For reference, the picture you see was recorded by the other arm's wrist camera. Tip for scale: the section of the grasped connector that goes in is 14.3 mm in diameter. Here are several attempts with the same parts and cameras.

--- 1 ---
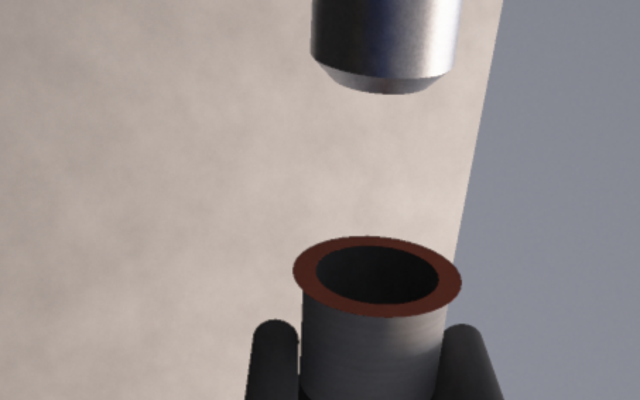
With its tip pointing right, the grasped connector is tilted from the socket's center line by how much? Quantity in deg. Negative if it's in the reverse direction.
0
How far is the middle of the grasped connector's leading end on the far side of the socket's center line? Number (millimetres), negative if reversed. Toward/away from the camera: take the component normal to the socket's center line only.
-3.0
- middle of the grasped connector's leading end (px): (380,78)

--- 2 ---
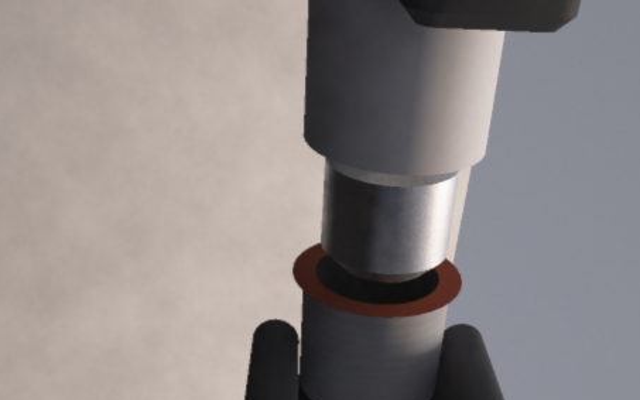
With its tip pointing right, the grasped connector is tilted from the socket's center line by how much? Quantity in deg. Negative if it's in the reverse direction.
0
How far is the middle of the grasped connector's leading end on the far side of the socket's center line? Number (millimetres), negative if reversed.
-2.8
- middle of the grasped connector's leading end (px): (382,261)

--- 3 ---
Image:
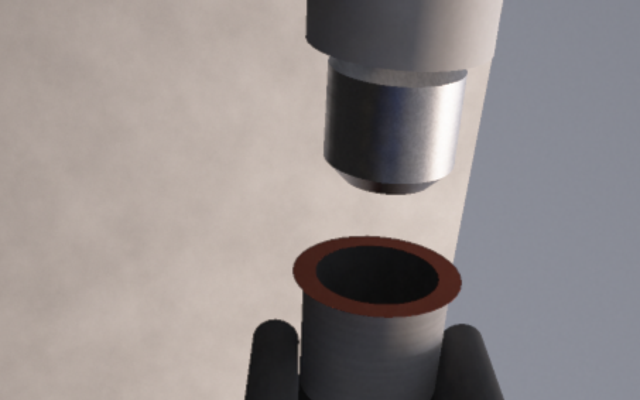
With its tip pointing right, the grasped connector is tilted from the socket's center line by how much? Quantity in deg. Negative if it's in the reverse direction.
0
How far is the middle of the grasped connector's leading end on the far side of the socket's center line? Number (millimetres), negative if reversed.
0.0
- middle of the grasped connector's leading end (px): (387,176)

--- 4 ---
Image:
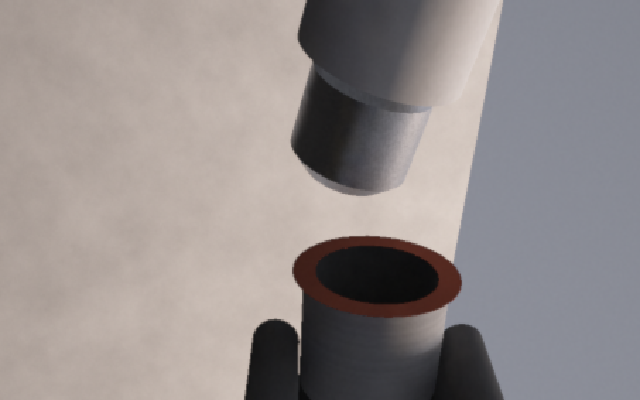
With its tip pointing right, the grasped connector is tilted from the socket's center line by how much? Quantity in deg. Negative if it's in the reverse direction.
-14
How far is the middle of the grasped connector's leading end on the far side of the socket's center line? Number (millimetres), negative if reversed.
8.4
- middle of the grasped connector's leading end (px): (343,172)

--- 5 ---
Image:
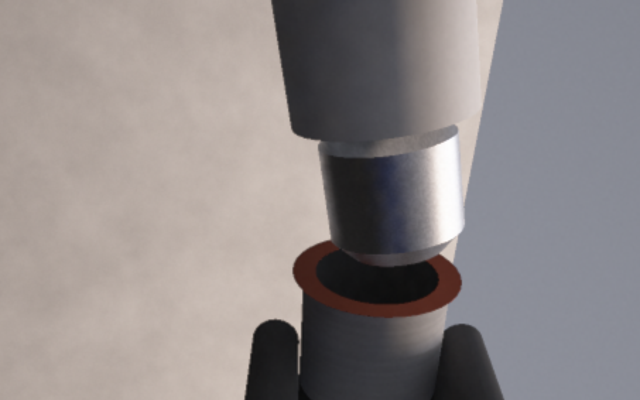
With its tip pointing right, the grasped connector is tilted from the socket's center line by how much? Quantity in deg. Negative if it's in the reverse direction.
12
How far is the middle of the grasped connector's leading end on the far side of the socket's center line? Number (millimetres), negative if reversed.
-6.5
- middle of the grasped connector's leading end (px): (399,248)

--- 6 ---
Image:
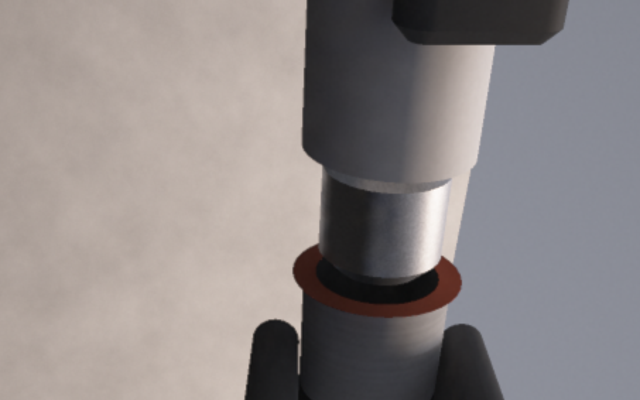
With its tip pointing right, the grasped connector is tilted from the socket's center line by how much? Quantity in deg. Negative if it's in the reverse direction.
0
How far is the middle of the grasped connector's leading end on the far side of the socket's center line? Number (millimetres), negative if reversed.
0.0
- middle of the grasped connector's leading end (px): (378,264)

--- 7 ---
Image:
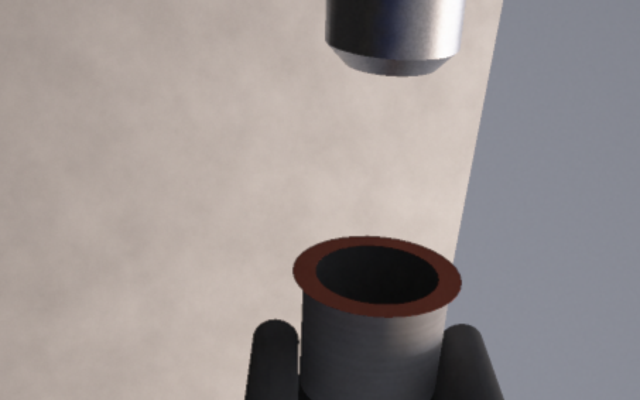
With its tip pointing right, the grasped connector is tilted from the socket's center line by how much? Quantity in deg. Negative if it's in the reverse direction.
1
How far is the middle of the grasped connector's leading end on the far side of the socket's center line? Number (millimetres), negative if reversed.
4.2
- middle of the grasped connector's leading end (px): (390,64)

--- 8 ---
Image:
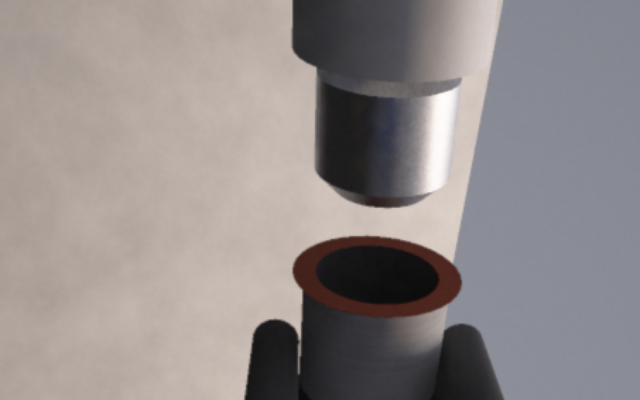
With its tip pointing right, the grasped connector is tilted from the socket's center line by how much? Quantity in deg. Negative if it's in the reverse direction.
1
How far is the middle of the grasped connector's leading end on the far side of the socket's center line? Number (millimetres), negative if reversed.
-4.2
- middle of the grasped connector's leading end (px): (381,187)
